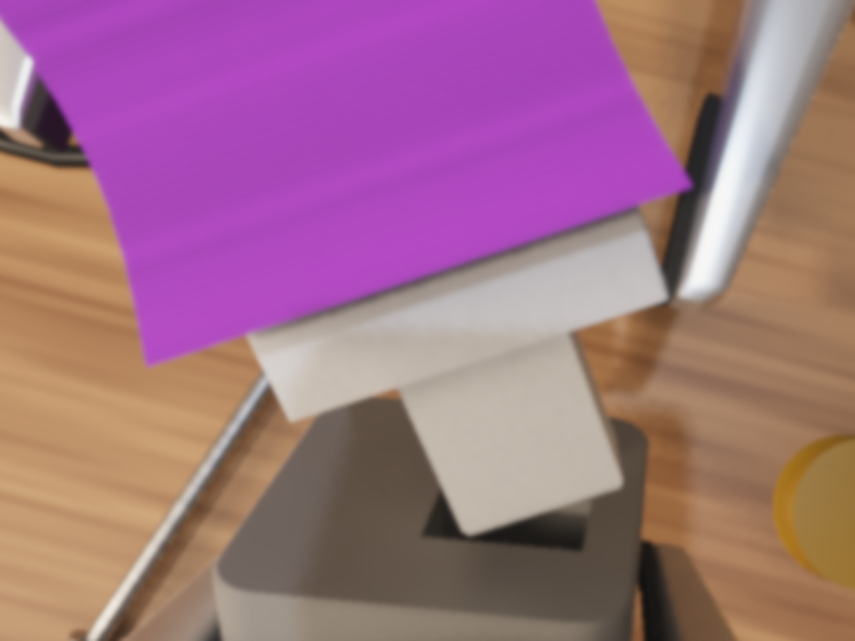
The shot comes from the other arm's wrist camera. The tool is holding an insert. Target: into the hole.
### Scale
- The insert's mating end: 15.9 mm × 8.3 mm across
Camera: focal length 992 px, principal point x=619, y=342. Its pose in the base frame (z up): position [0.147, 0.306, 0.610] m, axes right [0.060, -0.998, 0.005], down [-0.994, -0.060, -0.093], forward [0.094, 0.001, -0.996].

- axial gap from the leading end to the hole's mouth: 6.3 mm
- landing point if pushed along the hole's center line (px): x=543, y=541
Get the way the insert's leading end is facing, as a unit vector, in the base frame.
[-0.81, -0.36, -0.46]
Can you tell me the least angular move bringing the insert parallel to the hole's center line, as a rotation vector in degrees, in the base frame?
[11, -2, -18]
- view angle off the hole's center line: 54 degrees
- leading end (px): x=544, y=489
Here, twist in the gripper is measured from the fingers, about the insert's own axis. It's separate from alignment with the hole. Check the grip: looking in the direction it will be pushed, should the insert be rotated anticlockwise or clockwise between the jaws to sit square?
It should be rotated clockwise between the jaws.
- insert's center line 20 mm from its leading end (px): x=471, y=309
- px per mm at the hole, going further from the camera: 5.8
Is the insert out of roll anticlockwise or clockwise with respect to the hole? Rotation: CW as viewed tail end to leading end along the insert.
anticlockwise
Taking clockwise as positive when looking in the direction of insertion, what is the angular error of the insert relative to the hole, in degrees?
-9°
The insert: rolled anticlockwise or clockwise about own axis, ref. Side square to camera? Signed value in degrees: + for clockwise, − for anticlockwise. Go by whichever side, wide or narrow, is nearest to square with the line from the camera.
11
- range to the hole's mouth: 10.6 cm
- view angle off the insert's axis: 61 degrees
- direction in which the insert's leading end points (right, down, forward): [0.30, 0.87, 0.38]
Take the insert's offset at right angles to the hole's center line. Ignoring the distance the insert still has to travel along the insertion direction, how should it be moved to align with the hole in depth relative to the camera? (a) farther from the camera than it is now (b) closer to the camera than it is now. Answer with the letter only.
a
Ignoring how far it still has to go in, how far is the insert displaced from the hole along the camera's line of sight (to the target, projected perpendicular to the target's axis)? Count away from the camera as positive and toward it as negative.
-3.9 mm
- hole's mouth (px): x=509, y=517
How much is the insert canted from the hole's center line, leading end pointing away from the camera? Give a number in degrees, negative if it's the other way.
-4
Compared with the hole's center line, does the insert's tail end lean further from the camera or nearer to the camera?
further
